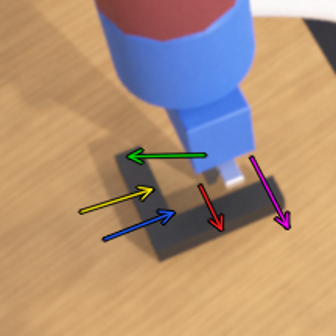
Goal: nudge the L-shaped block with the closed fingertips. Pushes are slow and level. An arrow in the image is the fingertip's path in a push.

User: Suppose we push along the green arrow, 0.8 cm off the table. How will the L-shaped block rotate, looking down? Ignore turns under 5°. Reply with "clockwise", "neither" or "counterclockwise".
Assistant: counterclockwise
